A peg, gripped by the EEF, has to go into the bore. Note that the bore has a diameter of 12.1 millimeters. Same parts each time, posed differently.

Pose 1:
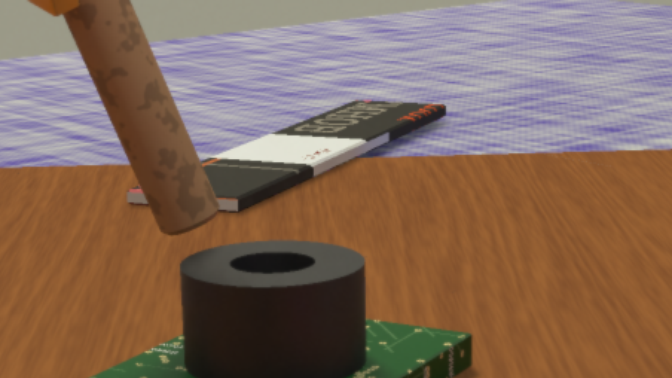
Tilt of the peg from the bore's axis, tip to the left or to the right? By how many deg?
Right, 21°
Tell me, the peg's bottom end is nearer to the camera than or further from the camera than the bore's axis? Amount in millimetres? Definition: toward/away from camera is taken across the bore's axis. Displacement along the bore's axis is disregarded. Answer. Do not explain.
Further, 19 mm
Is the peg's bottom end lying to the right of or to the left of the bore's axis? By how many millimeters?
Left, 11 mm
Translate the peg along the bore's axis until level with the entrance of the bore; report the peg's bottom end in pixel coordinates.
(192, 233)

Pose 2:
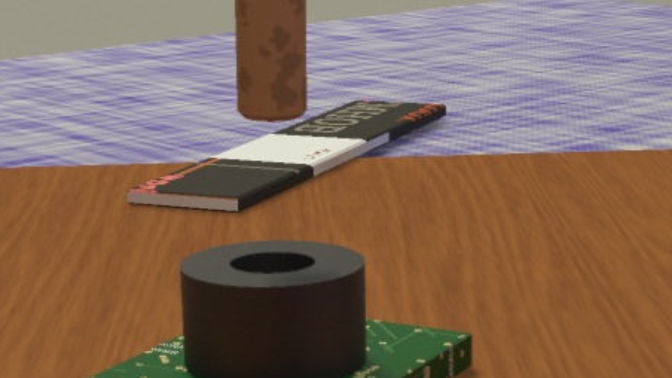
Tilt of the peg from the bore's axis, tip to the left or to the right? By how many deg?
Left, 1°
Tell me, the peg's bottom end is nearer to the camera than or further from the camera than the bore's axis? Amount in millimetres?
Further, 4 mm
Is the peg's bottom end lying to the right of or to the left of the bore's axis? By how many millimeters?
Right, 1 mm
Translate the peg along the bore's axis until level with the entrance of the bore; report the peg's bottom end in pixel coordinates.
(276, 255)

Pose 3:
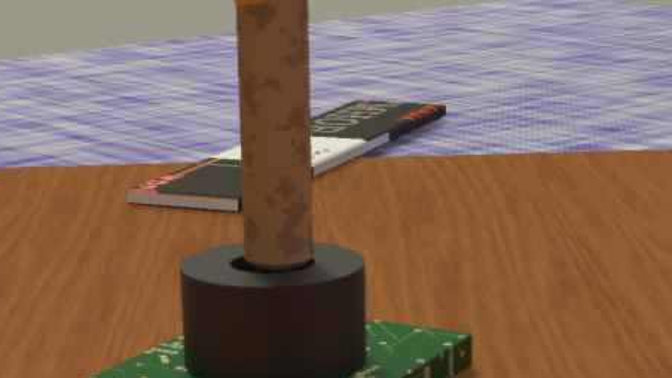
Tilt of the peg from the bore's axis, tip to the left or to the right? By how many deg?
0°
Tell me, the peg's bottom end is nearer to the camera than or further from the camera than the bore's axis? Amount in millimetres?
Nearer, 1 mm
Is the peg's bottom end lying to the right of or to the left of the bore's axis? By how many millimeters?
Right, 1 mm
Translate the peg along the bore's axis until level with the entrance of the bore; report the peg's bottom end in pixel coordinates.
(279, 263)

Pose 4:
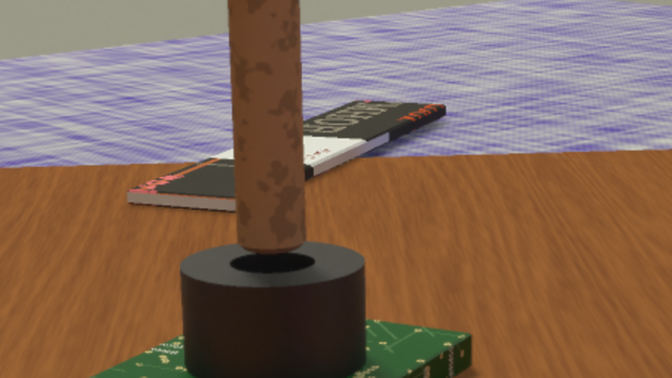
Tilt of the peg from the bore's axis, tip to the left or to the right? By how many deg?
0°
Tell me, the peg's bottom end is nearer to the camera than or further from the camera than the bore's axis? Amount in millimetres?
0 mm
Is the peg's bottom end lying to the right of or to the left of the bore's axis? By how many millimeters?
0 mm
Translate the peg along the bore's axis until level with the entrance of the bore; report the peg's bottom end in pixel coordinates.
(272, 262)

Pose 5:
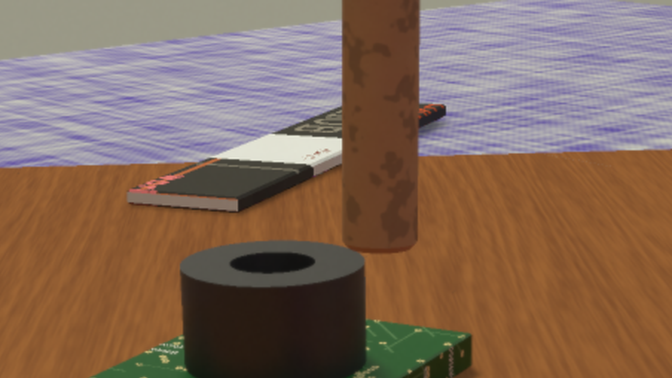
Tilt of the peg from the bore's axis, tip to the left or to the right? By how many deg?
Left, 1°
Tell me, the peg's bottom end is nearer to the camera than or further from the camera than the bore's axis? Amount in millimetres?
Nearer, 19 mm
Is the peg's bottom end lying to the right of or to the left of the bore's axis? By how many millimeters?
Right, 14 mm
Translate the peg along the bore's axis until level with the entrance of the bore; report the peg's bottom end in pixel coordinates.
(380, 296)

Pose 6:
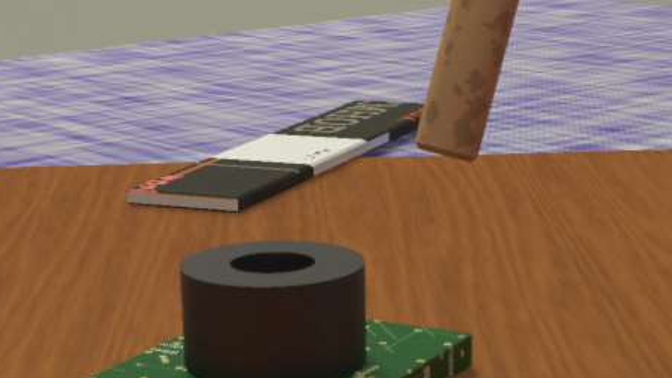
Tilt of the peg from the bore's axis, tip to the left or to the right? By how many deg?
Left, 15°
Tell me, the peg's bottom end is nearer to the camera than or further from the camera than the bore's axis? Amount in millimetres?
Further, 20 mm
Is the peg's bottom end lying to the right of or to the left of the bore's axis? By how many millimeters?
Right, 25 mm
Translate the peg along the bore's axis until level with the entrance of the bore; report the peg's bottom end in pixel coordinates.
(444, 226)

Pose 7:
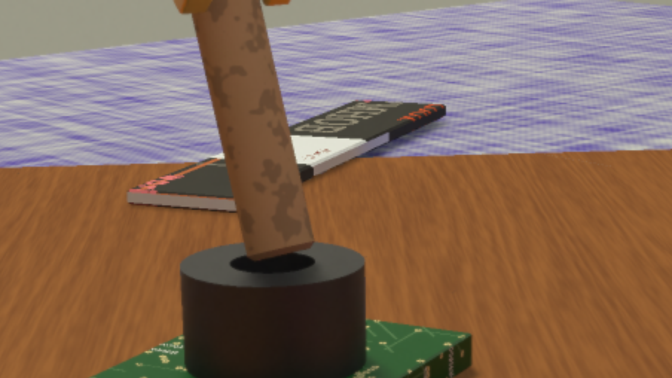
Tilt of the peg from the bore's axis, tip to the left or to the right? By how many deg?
Right, 11°
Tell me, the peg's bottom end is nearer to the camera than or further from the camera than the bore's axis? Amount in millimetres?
Nearer, 1 mm
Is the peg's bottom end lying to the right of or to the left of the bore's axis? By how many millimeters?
Right, 1 mm
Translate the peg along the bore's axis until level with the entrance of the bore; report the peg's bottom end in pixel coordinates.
(282, 264)

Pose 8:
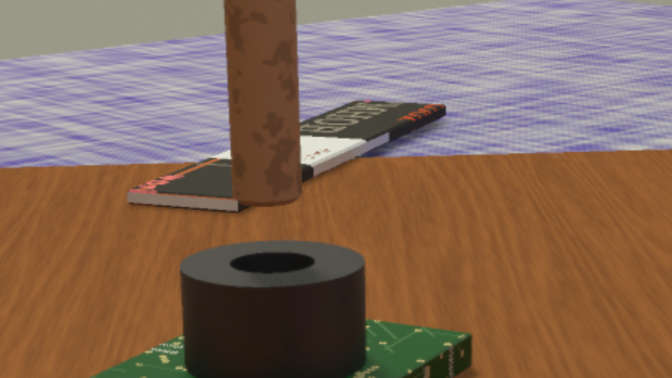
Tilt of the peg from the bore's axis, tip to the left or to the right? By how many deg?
0°
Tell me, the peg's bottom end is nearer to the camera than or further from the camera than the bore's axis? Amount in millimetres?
0 mm
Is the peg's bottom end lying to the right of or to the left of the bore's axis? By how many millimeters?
0 mm
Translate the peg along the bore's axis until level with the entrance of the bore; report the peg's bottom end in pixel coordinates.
(269, 262)
